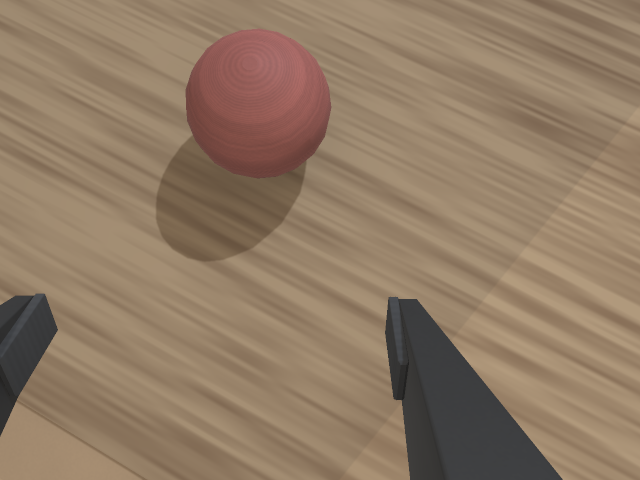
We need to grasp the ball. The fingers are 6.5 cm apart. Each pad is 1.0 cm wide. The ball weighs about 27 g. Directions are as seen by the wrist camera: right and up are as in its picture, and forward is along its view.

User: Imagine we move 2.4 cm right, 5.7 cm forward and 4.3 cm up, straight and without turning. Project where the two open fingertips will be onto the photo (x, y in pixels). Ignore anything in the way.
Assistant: (228, 142) and (443, 144)

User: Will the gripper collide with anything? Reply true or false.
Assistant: true

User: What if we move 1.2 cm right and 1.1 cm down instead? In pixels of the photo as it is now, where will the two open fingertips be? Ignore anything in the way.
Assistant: (112, 365) and (446, 368)

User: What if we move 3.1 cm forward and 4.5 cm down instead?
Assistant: (113, 473) and (371, 476)

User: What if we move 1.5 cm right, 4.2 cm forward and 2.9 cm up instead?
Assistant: (182, 186) and (420, 187)

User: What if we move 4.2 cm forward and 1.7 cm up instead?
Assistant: (129, 227) and (367, 229)

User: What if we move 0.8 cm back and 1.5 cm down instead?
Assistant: (31, 400) and (391, 404)

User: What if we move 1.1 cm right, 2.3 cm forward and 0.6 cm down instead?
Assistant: (148, 322) and (421, 324)
